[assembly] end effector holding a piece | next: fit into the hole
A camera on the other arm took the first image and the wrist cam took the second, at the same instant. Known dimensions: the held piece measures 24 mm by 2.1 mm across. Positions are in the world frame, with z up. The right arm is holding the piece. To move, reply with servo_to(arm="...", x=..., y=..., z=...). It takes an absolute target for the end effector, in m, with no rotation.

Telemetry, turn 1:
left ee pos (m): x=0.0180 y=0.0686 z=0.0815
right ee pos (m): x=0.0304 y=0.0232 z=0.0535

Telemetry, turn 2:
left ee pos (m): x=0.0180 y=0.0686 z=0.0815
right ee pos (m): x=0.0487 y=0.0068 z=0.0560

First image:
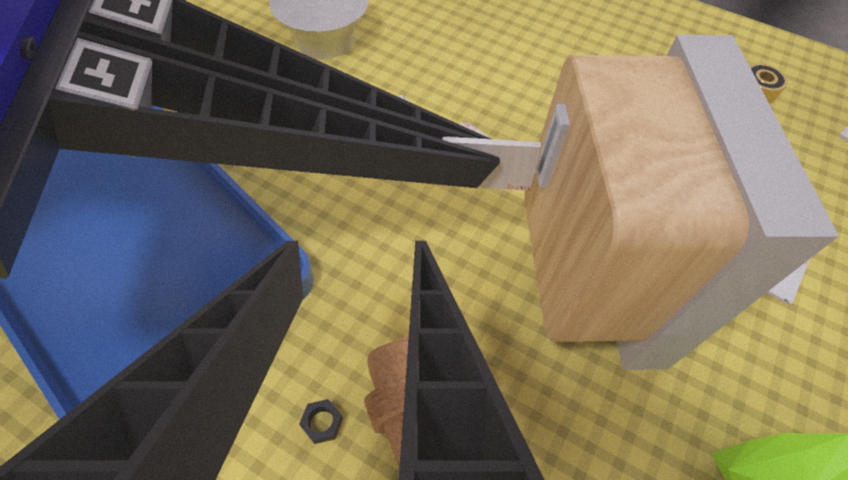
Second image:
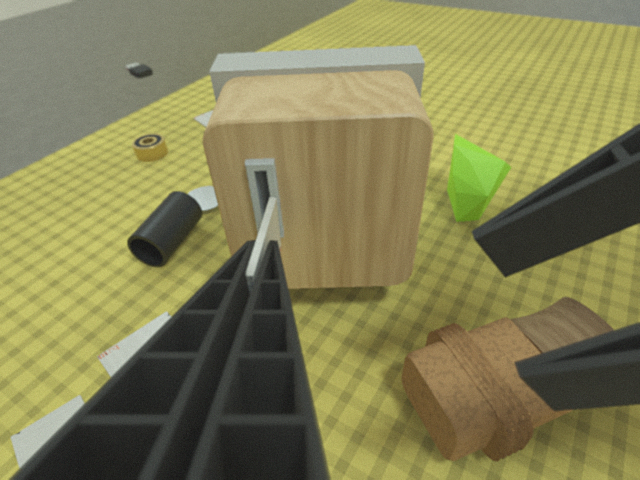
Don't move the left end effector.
servo_to(arm="left", x=0.0180, y=0.0686, z=0.0815)

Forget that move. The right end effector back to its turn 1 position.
servo_to(arm="right", x=0.0304, y=0.0232, z=0.0535)
